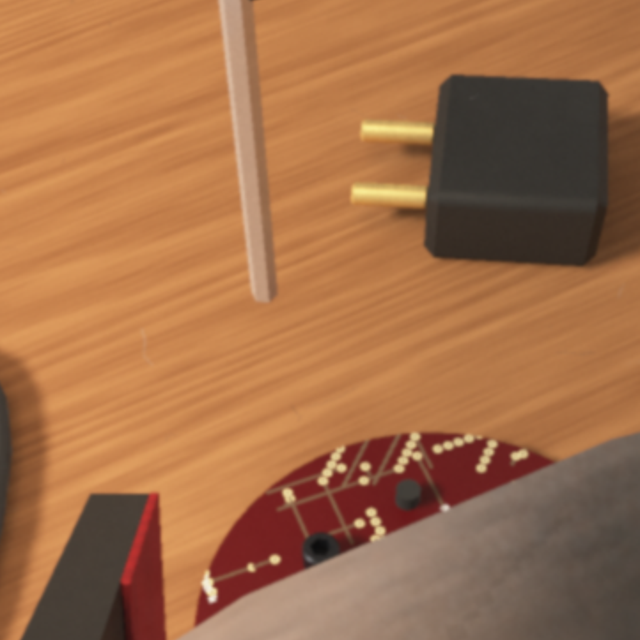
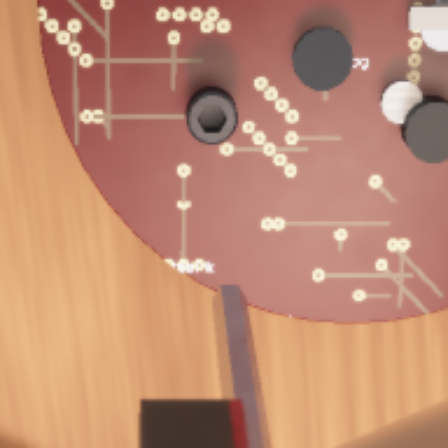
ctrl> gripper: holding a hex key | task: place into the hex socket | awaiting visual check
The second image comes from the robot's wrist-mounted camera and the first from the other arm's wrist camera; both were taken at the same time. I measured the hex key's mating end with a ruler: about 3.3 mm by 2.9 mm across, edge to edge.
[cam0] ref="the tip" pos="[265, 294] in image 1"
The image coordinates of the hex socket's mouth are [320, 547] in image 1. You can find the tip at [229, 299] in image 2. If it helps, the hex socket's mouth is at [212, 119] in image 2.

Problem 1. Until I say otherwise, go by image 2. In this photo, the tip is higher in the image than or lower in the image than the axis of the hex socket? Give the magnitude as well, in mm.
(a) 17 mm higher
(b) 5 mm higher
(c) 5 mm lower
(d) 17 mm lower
c
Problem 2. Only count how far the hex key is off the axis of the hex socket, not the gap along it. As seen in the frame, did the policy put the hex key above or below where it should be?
Below
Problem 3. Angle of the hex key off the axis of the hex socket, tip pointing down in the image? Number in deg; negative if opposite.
0
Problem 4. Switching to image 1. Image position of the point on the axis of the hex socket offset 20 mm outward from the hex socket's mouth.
[317, 481]
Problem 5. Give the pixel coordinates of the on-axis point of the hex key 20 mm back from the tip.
[252, 163]
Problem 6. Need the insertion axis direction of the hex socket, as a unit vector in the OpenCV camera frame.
[0.05, 0.47, 0.88]
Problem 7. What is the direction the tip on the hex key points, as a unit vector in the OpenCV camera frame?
[0.05, 0.47, 0.88]
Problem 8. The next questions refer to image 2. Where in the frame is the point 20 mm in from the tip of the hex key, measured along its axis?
[238, 364]
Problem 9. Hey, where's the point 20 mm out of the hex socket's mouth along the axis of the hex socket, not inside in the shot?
[217, 150]
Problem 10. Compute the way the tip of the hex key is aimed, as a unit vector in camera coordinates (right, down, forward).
[0.00, -0.42, 0.91]
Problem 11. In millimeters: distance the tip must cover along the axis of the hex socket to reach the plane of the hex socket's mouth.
63 mm
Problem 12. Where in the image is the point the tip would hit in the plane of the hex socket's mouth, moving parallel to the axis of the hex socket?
[210, 162]
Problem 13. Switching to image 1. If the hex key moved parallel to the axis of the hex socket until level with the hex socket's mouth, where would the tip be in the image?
[290, 556]
